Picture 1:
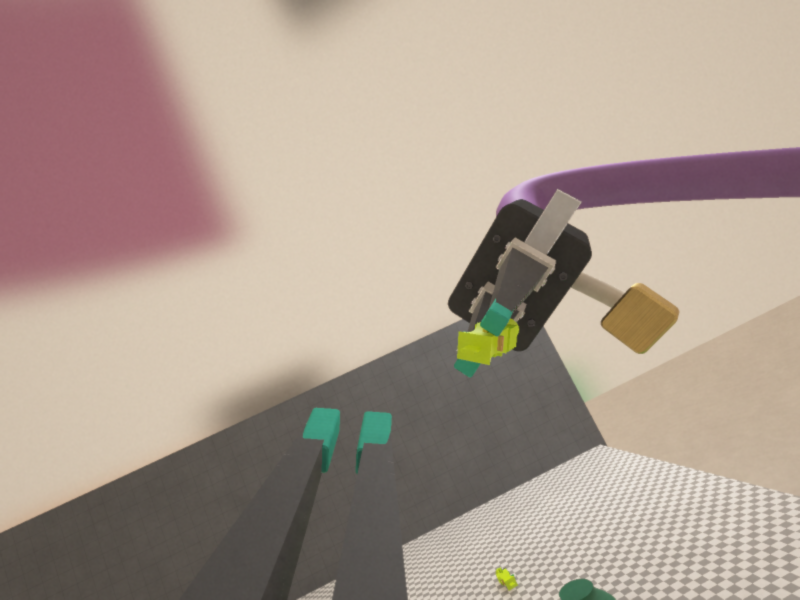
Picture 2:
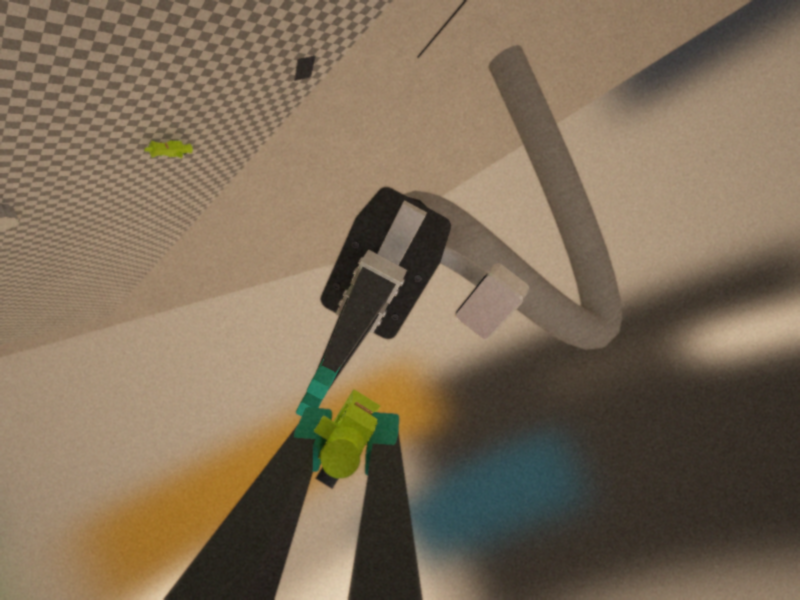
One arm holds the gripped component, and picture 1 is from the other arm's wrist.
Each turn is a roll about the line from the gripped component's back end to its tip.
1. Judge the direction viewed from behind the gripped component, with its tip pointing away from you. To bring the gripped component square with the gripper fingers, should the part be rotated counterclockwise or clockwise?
counterclockwise
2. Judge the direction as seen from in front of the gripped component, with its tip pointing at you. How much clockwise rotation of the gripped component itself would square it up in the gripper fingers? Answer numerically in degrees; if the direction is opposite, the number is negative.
28
